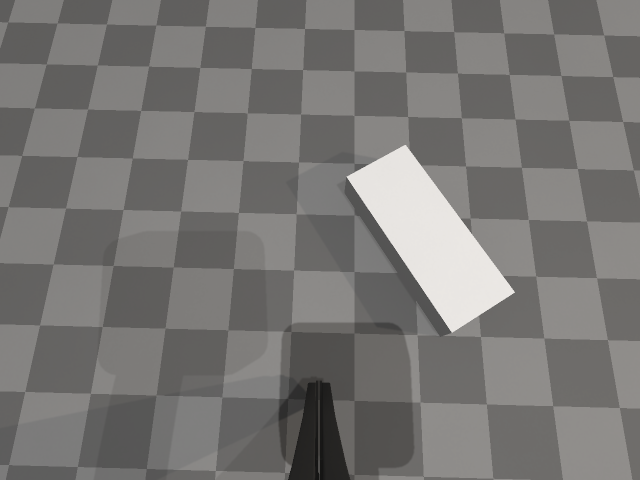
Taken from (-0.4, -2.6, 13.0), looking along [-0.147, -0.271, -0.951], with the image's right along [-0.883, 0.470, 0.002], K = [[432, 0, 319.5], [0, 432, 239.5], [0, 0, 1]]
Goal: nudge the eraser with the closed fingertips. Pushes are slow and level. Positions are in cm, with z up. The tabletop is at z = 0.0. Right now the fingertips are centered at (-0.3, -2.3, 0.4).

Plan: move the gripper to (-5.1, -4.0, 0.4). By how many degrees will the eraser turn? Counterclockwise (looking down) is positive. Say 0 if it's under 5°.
22

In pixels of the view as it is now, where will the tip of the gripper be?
(435, 259)
